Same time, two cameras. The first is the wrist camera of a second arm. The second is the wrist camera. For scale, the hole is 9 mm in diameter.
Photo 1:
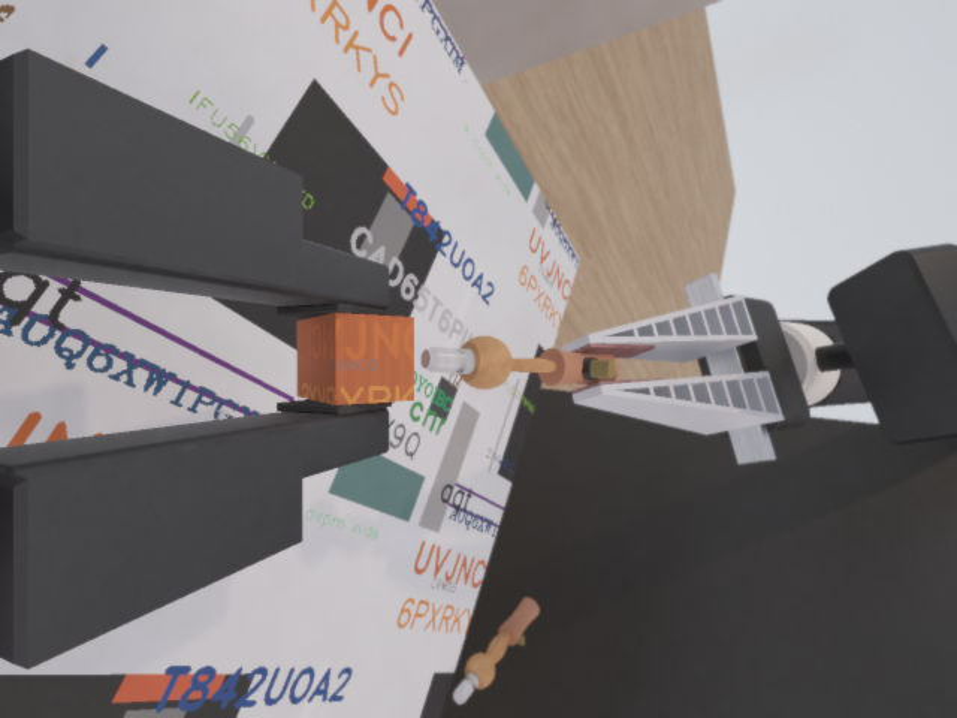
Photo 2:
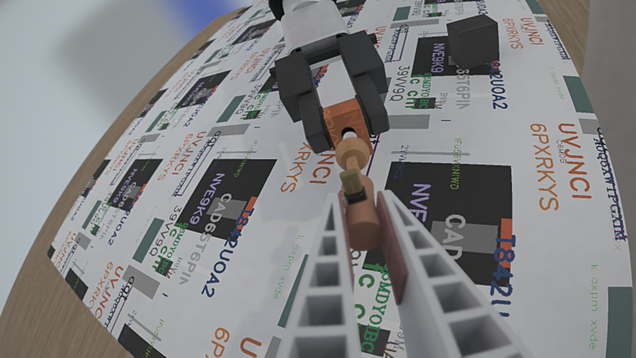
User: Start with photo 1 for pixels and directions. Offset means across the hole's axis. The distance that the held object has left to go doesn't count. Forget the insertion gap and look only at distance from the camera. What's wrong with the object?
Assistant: Too close to the camera.
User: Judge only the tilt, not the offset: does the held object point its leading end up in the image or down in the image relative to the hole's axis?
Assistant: up
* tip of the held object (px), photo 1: (425, 358)
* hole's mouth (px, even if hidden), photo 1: (392, 360)
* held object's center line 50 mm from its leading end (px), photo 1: (545, 366)
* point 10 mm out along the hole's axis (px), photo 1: (422, 360)
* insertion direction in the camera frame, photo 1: [-0.81, 0.00, -0.59]
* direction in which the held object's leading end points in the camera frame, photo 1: [-0.80, -0.05, -0.60]
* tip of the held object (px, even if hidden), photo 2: (349, 136)
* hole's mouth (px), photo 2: (348, 133)
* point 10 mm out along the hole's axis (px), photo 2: (350, 140)
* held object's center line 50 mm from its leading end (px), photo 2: (356, 184)
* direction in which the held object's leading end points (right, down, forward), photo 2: [0.03, -0.53, 0.85]
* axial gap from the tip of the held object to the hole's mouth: 9.8 mm
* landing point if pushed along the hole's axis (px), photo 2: (348, 130)
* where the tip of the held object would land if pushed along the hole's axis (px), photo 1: (395, 358)
